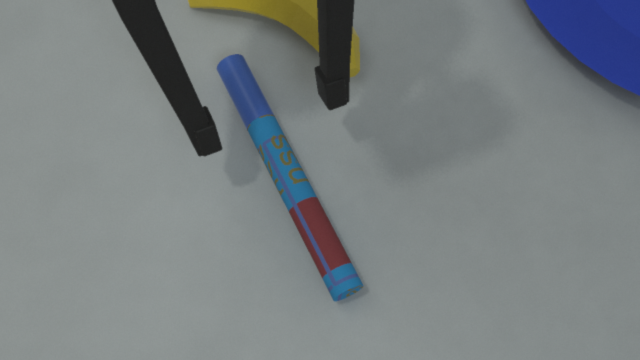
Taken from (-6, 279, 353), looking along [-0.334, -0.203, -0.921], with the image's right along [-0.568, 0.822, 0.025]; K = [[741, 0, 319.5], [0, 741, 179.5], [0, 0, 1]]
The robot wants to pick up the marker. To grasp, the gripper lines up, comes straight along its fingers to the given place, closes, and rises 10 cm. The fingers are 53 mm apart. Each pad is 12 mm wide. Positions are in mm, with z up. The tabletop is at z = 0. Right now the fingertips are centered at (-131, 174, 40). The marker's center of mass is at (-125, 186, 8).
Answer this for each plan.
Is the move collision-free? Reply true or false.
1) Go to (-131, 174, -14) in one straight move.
false
